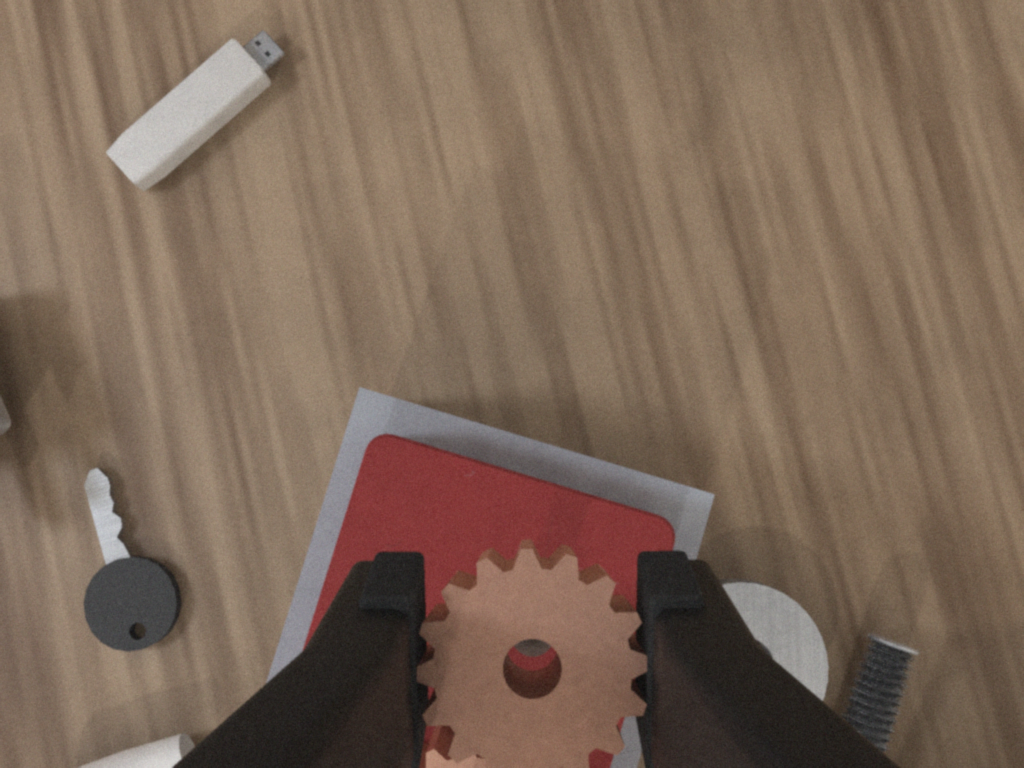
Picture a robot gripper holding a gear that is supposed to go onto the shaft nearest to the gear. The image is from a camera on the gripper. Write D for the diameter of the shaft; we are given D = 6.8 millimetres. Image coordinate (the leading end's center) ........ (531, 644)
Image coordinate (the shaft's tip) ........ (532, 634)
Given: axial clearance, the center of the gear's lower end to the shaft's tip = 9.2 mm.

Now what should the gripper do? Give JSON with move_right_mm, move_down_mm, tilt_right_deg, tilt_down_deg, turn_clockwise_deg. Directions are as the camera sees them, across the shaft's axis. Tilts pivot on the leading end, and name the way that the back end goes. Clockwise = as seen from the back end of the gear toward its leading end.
{"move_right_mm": 0.2, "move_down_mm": 0.0, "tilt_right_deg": 0, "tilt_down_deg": 0, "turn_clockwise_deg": 0}
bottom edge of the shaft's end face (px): (532, 656)
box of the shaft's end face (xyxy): [510, 612, 554, 656]
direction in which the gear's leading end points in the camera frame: [0.02, 0.09, 1.00]
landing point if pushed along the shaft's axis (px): (531, 634)
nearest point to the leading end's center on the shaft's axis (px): (533, 644)
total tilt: 0 degrees
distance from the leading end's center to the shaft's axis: 0.0 cm
